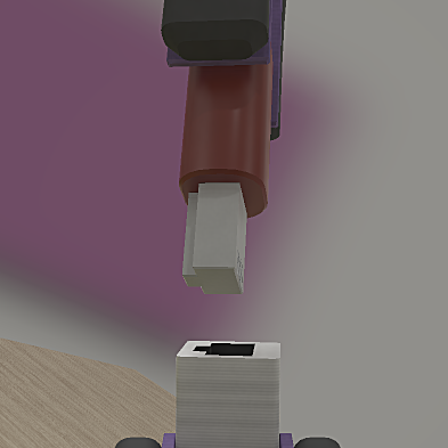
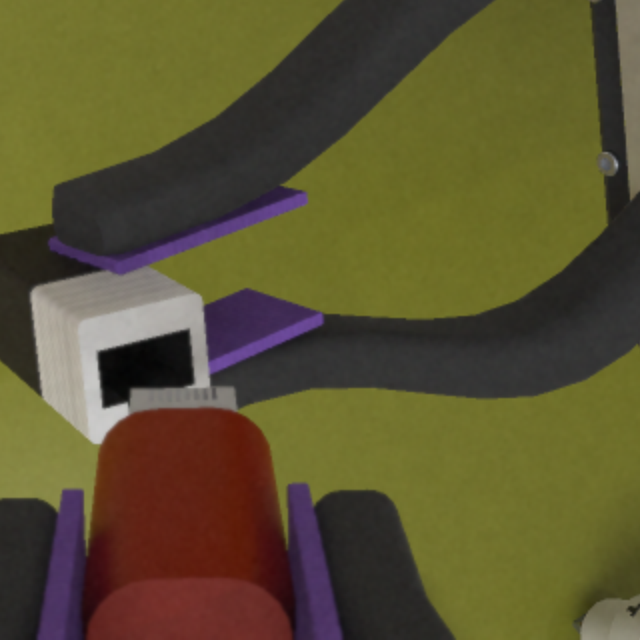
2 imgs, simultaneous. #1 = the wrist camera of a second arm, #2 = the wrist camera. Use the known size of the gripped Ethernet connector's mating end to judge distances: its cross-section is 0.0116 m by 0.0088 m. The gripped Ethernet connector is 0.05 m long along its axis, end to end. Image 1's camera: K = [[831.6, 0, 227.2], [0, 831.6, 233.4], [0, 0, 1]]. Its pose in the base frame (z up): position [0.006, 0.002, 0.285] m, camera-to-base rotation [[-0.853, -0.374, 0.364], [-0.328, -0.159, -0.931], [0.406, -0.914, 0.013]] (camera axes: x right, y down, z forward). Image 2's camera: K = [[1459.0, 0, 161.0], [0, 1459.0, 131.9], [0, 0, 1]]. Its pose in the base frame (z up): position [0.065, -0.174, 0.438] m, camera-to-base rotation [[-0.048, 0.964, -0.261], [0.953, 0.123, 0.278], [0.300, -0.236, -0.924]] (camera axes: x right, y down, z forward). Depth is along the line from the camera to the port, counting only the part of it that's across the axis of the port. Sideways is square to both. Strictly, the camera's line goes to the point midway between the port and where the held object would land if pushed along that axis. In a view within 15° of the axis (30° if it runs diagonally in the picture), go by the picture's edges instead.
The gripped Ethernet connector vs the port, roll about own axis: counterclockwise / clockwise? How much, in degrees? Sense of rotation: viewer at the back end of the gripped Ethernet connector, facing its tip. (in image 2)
4° clockwise
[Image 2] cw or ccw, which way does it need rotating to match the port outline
ccw
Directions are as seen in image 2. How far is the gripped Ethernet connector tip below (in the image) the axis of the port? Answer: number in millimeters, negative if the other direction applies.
2
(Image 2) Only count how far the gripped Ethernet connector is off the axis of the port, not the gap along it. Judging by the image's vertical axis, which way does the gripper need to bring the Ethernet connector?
Up
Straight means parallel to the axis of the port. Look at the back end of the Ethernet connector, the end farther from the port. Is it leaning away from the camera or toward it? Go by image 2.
Toward it
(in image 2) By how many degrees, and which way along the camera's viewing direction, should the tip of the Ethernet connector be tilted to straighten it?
19° toward the camera
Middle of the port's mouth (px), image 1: (231,349)
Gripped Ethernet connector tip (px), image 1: (218,282)
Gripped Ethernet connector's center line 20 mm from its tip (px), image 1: (225,171)
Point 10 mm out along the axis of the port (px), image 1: (231,286)
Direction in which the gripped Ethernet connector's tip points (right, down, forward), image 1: [-0.05, 0.91, -0.41]
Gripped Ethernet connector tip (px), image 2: (183,414)
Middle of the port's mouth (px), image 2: (146,368)
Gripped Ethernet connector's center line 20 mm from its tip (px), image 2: (185,491)
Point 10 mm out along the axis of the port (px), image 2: (183,394)
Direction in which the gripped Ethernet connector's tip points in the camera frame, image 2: [0.00, -0.19, 0.98]
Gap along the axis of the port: 11 mm
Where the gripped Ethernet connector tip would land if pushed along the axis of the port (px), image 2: (144,386)
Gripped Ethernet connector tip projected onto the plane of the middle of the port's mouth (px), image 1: (217,348)
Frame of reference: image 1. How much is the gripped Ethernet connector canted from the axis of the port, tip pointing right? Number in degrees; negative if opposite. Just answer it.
-2
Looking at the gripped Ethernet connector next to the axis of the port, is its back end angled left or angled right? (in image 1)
Right
